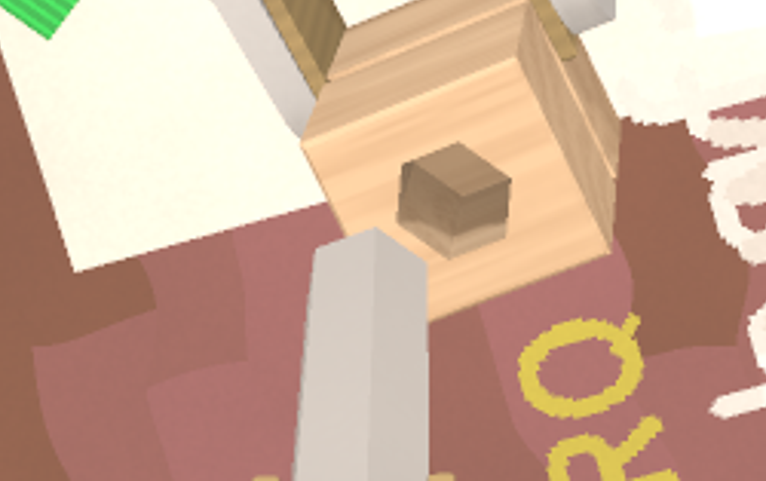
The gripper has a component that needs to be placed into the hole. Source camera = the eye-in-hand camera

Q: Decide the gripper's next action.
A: Swing the component's rear end 8° left, pivoting on its tip. Turn it 4° counterclockwise, as seen from its rear end. Move the component 4.3 mm right. Then push it straight in.
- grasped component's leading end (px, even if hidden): (367, 280)
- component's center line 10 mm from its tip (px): (363, 370)
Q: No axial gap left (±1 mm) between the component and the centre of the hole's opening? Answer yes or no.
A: no
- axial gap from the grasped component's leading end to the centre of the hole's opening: 14.4 mm
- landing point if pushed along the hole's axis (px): (396, 182)
